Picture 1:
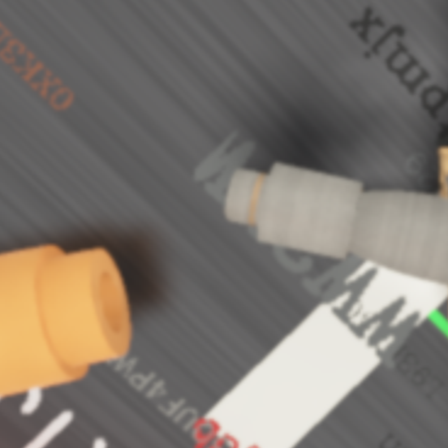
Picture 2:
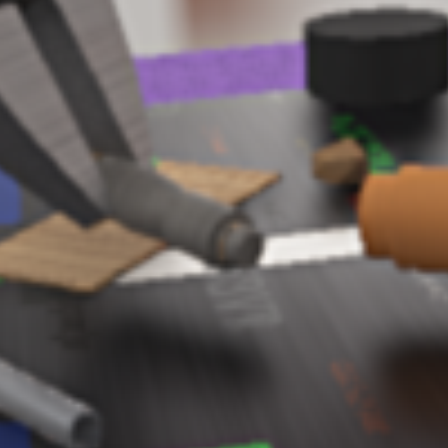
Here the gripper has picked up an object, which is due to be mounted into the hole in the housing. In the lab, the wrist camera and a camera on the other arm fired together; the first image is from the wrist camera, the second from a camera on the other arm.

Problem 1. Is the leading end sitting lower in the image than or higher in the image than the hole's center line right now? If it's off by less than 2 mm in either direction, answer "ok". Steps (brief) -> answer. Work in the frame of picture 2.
Leading end at (251, 250), hole at (371, 216)
Gap along the axis ≈ 21.6 mm
Pushed straight in, it lands at (352, 258)
Its miss has a component of 43.3 px down in the image
Scale that way ≈ 4.99 px/mm
Offset = 43.3 / 4.99 = 8.7 mm
=> Lower
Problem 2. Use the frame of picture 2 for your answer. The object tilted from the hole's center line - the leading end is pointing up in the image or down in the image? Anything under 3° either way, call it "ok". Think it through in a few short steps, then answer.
Leading end at (251, 250)
30 mm back along its center line: (156, 206)
If it were straight, that would be at (120, 239)
The difference has a component of 35.6 px up in the image
At about 4.71 px/mm, that's 35.6 / 4.71 = 7.6 mm
Its rear end leans asin(7.6 / 30) = 15° that way, so its leading end points down in the image
=> Down
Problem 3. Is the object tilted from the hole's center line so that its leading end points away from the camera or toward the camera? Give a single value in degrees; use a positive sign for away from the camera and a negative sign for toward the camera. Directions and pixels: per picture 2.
-20
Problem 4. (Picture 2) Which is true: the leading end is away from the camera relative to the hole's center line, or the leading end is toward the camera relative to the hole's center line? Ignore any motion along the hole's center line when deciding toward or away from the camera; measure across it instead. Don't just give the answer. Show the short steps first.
Picture 2: leading end at (251, 250), hole at (371, 216)
Picture 1: leading end at (233, 194), hole at (111, 302)
Let g be the gap along the axis, d the offset away from picture 2's camera, and s the offset downward in picture 2
s ≈ 8.7 mm
In picture 2 it looks 23.8 mm out along the axis: 0.95 g - 0.31 d = 23.8
In picture 1 it looks -13.4 mm across the axis (down is positive): 0.87 d - 0.49 s = -13.4
Solving: g = 21.6 mm, d = -10.5 mm
=> Toward
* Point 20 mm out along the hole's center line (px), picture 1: (238, 275)
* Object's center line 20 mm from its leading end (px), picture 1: (352, 220)
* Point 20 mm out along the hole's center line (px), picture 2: (280, 210)
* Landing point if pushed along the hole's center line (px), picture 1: (97, 220)
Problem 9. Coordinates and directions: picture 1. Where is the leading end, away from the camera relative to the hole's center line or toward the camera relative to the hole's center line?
Away
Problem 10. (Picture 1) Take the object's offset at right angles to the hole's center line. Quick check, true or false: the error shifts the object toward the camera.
False
